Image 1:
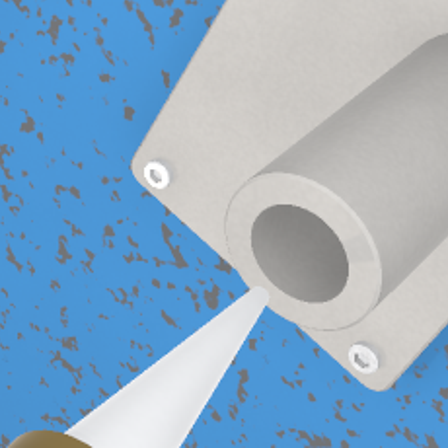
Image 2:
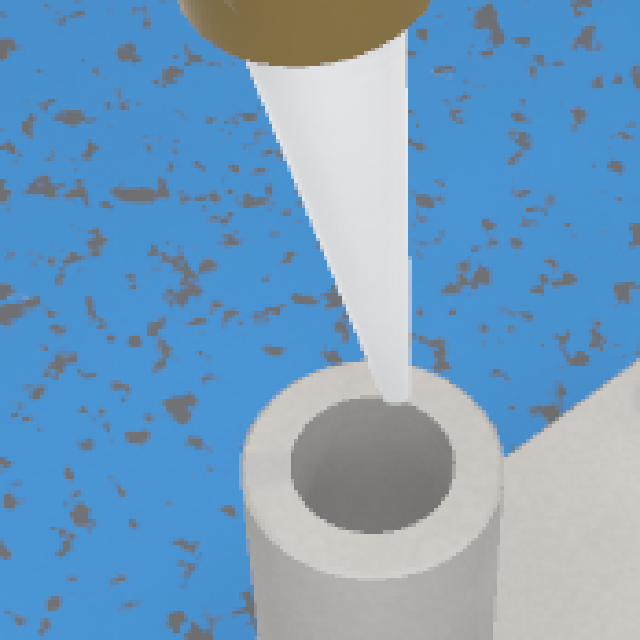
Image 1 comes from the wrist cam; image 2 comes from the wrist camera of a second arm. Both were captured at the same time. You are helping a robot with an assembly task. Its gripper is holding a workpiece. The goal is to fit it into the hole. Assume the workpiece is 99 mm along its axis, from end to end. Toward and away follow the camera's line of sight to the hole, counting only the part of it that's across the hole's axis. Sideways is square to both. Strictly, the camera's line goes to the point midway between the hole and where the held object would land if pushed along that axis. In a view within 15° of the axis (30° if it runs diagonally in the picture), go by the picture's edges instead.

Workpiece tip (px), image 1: (260, 294)
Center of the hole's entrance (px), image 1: (298, 253)
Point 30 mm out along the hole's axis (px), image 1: (151, 382)
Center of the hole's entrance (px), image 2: (372, 464)
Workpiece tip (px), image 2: (395, 392)
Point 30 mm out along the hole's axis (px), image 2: (367, 206)
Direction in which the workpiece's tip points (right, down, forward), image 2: [0.06, 0.49, 0.87]
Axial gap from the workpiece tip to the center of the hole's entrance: 6.7 mm
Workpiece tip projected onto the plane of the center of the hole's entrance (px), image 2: (396, 443)
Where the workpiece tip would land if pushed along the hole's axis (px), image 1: (290, 268)
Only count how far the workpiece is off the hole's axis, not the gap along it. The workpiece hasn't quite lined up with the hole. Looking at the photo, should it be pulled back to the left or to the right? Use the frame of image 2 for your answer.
It should be pulled back to the left.
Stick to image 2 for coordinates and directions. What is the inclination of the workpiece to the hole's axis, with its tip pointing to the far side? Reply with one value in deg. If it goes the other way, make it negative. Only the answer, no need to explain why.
-1
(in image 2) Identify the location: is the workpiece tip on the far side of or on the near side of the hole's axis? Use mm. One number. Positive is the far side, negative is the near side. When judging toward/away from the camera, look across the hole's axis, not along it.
1.8
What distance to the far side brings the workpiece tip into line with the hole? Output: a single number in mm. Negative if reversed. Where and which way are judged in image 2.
-1.8
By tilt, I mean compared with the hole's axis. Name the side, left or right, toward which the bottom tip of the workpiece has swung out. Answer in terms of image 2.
right
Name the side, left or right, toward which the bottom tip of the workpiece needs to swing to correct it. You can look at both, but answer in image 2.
left
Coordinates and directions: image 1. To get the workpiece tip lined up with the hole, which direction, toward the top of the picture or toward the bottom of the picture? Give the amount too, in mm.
Up, 0.6 mm
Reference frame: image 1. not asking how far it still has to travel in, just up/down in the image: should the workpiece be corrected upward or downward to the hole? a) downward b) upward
b
